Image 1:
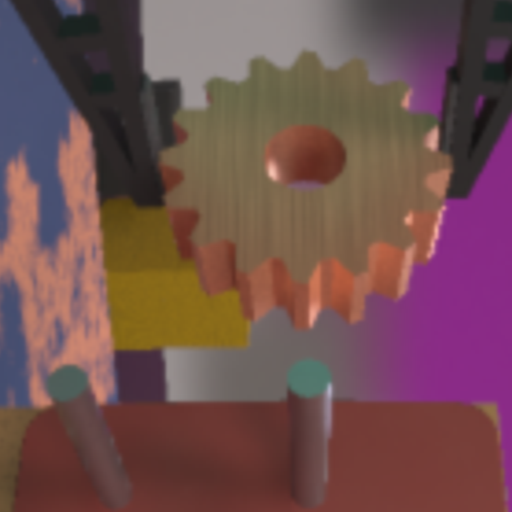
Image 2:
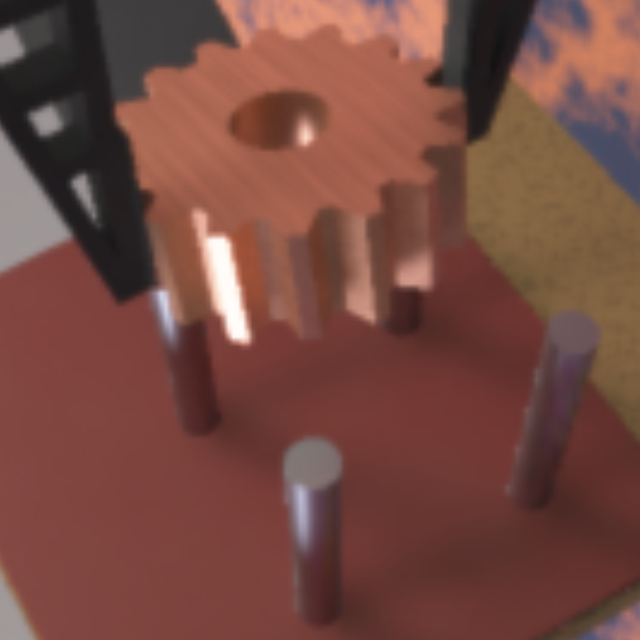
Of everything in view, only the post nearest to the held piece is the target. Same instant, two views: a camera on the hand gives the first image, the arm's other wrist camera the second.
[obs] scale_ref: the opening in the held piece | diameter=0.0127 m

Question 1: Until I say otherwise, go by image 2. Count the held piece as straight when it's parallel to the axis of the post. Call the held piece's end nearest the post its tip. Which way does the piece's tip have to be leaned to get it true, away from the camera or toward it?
Away

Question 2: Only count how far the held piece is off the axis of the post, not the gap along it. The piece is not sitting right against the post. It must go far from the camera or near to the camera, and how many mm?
Near to the camera, by 3.0 mm.

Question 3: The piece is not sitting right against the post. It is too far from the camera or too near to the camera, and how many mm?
Too far from the camera, by 3.0 mm.

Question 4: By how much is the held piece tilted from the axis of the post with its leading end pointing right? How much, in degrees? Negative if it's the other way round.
5

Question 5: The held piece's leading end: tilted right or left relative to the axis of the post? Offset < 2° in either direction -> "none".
Right
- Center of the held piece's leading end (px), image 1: (305, 211)
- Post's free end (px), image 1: (309, 378)
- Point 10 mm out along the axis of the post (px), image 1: (309, 353)
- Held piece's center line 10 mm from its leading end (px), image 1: (305, 179)
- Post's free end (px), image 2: (313, 463)
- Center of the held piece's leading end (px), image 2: (295, 219)
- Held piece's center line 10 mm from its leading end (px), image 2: (286, 159)
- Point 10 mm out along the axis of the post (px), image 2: (311, 432)
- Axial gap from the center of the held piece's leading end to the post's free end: 59.1 mm
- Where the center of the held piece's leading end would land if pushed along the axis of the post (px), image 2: (307, 448)
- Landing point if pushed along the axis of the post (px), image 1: (306, 389)

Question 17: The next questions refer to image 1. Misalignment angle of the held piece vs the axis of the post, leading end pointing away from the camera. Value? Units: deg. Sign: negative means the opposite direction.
10
